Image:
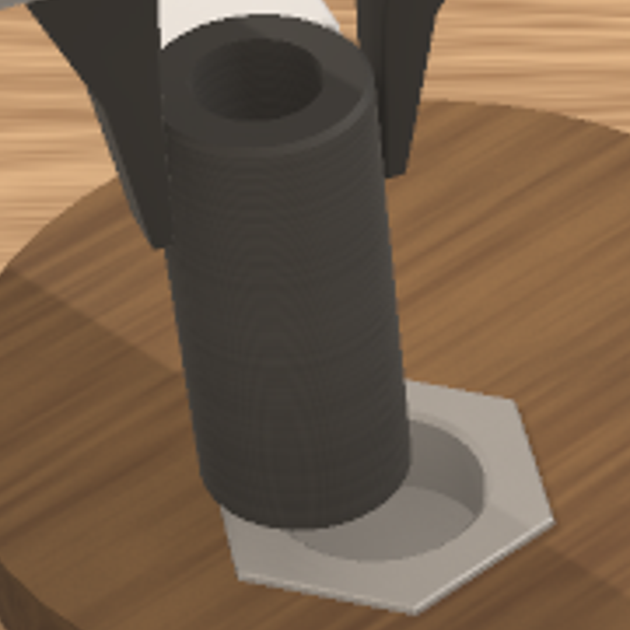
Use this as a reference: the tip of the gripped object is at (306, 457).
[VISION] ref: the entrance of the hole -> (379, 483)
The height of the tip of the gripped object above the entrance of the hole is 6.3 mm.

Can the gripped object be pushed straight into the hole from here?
Not yet. Shift the gripped object 10 mm right. Then slide it straight in.
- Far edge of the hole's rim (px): (370, 413)
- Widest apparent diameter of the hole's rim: 212 px
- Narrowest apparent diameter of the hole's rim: 143 px
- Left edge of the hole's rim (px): (273, 493)
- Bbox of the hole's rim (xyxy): [273, 413, 484, 556]
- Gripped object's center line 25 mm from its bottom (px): (288, 326)
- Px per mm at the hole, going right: 6.9
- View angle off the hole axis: 47°
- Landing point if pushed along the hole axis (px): (310, 489)
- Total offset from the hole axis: 10 mm
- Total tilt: 0°
